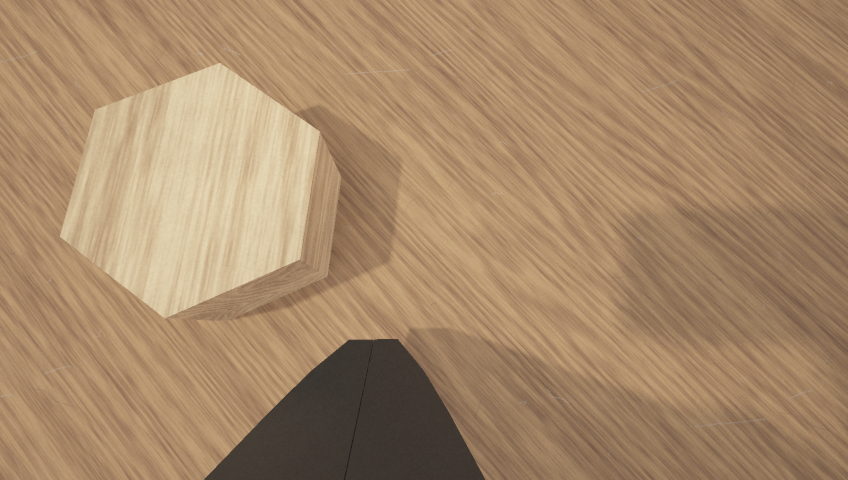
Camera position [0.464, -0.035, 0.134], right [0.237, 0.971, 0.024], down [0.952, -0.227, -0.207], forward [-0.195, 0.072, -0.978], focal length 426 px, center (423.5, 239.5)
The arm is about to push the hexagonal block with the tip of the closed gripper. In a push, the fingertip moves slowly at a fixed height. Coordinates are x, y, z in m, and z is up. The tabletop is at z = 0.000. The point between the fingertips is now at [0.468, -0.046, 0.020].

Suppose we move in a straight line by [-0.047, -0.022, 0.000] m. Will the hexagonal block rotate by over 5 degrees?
Yes.

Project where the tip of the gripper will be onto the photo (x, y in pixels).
[261, 206]

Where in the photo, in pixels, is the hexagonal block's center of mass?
[223, 201]

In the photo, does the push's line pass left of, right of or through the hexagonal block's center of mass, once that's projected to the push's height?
Right of it

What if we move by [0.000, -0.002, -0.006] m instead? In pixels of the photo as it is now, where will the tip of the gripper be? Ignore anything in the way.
[371, 358]

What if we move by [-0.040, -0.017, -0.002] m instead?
[285, 229]
